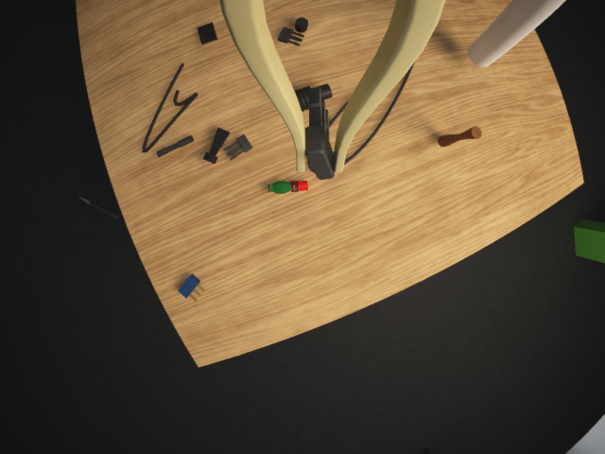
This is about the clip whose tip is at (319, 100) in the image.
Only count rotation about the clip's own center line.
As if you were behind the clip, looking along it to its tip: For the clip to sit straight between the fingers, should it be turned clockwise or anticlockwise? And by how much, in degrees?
Clockwise, 16°
